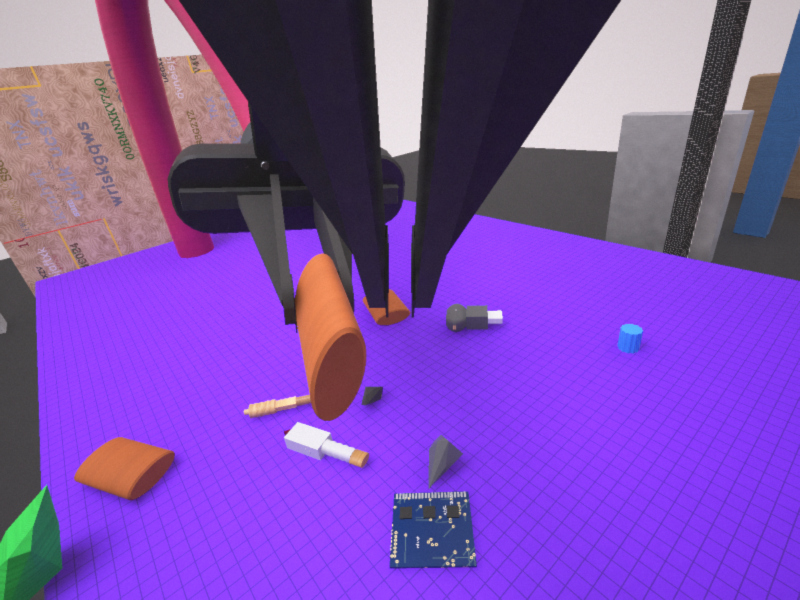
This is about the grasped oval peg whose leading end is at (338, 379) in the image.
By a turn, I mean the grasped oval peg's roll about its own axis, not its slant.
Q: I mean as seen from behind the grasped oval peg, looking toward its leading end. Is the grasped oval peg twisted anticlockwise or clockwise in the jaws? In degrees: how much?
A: 12° anticlockwise

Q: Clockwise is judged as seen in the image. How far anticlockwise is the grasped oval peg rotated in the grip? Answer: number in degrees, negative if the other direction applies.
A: -12

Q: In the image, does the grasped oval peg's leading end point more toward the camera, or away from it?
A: toward

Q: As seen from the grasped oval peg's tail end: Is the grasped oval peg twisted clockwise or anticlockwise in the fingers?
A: anticlockwise

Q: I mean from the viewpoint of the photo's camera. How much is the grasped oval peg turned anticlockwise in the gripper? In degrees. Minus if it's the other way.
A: -12
